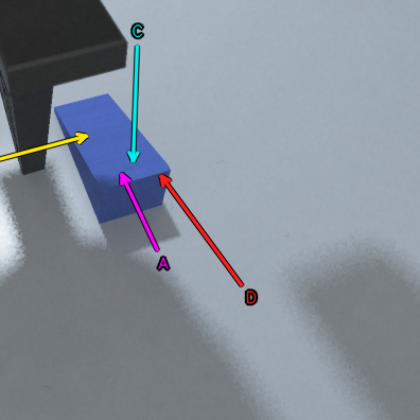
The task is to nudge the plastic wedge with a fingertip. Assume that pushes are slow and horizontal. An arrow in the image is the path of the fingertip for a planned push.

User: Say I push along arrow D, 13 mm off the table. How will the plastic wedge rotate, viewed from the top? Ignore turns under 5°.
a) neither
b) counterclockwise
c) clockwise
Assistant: b

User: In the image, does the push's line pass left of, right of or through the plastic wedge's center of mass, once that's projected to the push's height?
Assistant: Right of it

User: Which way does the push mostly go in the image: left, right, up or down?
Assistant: up

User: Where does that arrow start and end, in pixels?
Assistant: From (241, 285) to (161, 176)
